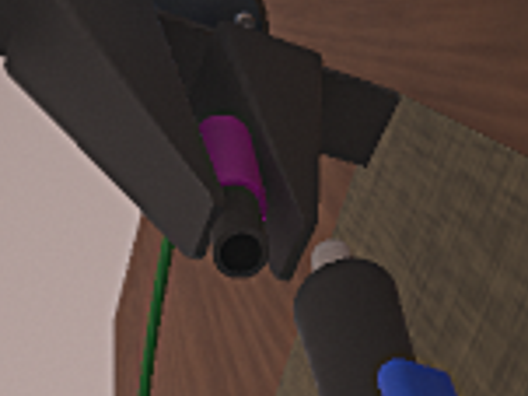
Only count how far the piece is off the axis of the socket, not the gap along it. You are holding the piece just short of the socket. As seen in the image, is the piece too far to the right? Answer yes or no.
Yes
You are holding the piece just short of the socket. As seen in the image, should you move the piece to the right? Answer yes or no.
No
